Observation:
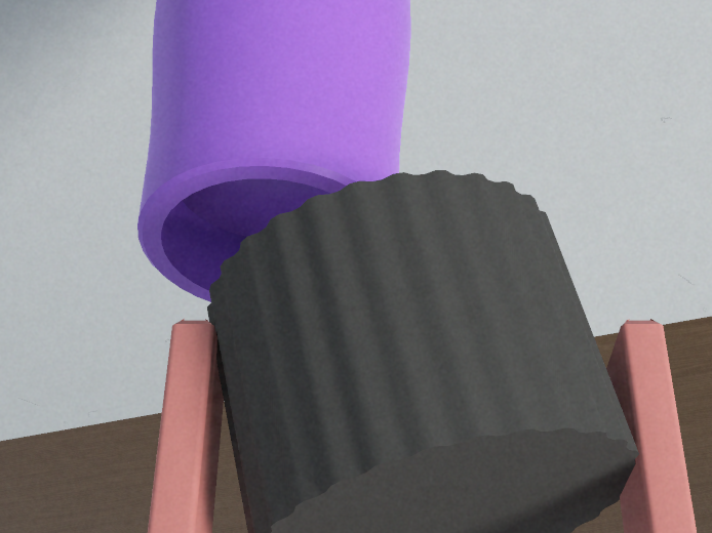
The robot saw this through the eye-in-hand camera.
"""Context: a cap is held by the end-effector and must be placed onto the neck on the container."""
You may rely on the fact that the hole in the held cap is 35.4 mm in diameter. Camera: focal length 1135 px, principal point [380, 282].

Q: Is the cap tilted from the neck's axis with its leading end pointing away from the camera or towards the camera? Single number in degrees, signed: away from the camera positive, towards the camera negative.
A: -1

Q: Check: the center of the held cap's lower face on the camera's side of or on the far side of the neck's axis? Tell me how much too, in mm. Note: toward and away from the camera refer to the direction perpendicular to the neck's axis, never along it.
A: 11.1 mm to the camera's side

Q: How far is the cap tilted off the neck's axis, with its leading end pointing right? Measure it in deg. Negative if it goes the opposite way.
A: -13

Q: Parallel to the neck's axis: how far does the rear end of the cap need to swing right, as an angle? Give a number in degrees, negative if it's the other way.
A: -13
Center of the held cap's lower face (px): [382, 281]
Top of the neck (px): [269, 246]
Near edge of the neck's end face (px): [266, 166]
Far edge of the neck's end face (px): [271, 313]
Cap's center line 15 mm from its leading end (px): [414, 396]
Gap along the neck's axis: 12.4 mm
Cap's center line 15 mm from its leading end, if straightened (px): [382, 397]
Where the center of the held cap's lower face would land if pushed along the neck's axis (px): [382, 196]
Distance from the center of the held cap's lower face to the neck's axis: 17.8 mm
